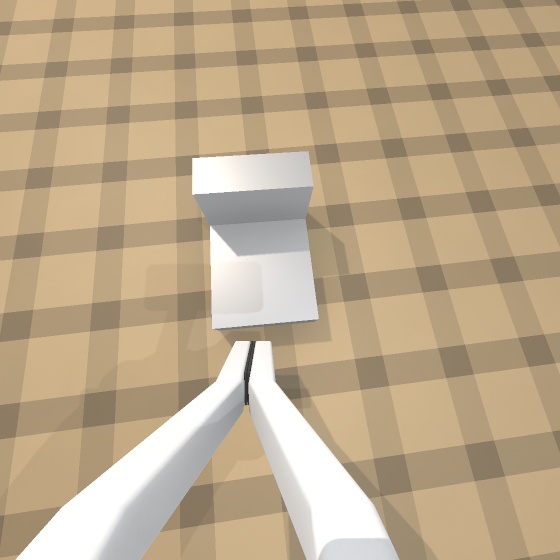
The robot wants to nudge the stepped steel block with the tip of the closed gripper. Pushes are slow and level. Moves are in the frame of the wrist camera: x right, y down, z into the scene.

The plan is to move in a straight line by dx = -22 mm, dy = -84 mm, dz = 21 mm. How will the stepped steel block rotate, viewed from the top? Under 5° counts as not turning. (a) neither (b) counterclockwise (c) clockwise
c

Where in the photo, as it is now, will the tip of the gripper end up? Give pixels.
(217, 194)

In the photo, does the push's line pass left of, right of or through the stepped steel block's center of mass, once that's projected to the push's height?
Left of it
